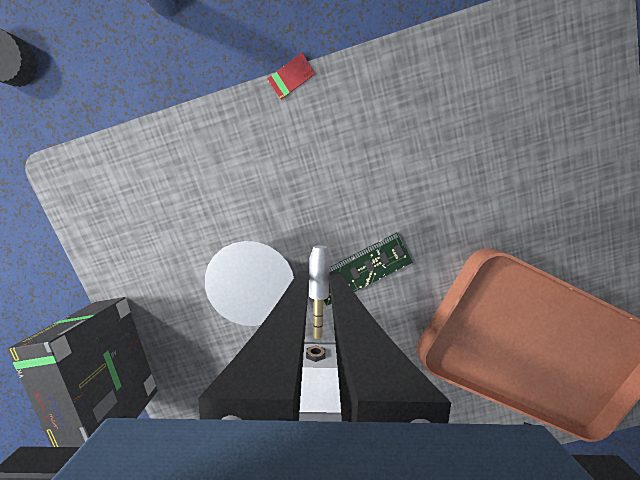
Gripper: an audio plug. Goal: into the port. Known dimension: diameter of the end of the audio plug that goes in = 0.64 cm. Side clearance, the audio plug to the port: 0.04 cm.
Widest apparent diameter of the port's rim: 11 px
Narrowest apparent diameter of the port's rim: 6 px
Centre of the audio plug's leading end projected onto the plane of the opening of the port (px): (317, 348)
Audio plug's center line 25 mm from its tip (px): (318, 302)
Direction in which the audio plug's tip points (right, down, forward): [-0.03, 0.98, 0.20]
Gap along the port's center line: 8.1 mm

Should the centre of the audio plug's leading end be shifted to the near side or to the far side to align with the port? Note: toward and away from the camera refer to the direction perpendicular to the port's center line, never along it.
Near side

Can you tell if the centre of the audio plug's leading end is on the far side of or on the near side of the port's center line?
Far side
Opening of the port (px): (315, 351)
